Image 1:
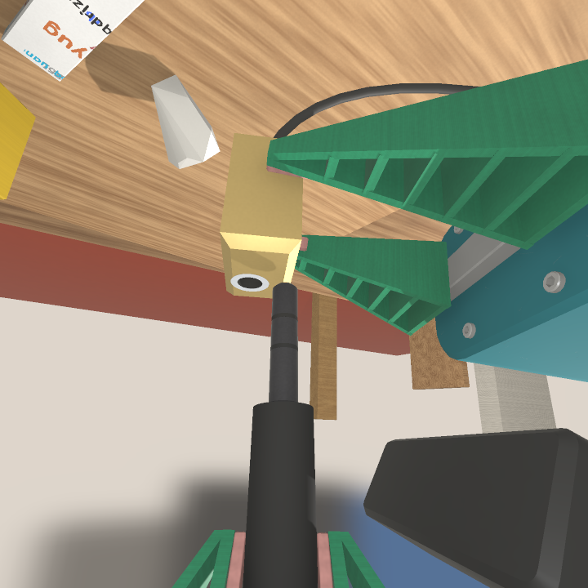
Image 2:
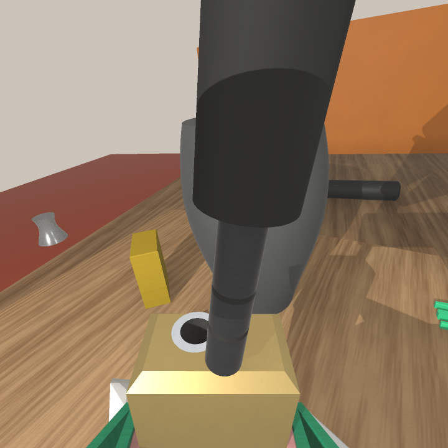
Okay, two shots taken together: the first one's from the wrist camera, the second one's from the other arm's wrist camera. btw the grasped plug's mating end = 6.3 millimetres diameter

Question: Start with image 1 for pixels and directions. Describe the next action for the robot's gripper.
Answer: Swing the grasped plug's rear end 4 deg to the far side, pivoting on its leading end. Shift the grasped plug 9.3 mm left and 5.2 mm to the far side. Then slide it straight in.
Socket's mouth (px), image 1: (249, 283)
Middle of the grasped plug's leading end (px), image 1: (285, 286)
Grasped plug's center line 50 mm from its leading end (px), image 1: (281, 520)
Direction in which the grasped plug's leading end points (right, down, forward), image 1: [0.00, -0.87, 0.49]
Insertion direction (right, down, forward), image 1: [0.03, -0.90, 0.43]
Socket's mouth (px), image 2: (196, 330)
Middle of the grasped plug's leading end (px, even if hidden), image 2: (223, 361)
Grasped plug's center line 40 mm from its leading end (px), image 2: (259, 110)
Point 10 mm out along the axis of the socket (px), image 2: (195, 293)
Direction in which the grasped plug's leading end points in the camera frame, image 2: [-0.09, 0.88, 0.47]
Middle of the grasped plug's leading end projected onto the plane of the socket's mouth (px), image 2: (222, 372)
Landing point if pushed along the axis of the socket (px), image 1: (285, 276)
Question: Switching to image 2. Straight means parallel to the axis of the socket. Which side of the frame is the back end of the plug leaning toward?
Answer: Right
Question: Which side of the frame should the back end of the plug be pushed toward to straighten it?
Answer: Left
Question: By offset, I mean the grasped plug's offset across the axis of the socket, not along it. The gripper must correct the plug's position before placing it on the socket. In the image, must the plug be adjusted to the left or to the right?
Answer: To the left
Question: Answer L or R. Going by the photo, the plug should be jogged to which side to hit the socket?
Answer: L
